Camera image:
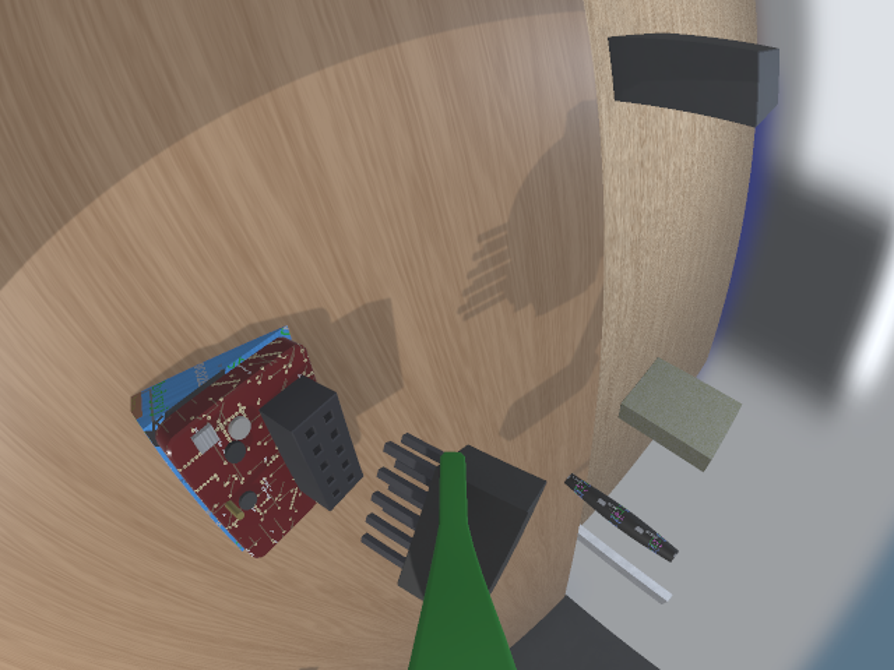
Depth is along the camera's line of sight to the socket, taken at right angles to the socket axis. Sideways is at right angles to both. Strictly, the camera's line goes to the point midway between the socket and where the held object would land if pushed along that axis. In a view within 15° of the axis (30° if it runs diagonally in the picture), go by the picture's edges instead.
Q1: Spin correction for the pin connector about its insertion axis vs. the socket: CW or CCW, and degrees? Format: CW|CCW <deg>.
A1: CCW 29
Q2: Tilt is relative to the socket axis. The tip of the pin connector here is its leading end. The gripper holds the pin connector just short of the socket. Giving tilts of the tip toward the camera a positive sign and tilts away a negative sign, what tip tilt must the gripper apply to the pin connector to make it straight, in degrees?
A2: -4°
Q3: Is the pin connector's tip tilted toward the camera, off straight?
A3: Yes.
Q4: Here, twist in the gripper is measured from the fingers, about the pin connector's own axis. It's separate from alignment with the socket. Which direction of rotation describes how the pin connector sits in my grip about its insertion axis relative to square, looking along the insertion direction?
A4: Clockwise
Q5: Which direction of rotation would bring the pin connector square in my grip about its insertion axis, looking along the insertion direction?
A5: Counterclockwise
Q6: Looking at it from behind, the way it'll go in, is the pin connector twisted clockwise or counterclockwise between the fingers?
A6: clockwise
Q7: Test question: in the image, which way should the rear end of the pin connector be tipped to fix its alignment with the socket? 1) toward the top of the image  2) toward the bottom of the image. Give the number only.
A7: 1
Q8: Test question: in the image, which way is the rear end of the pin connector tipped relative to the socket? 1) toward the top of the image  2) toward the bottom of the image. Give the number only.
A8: 2
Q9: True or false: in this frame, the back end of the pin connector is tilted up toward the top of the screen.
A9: False
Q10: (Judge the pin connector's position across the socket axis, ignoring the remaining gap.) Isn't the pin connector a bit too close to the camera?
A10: Yes
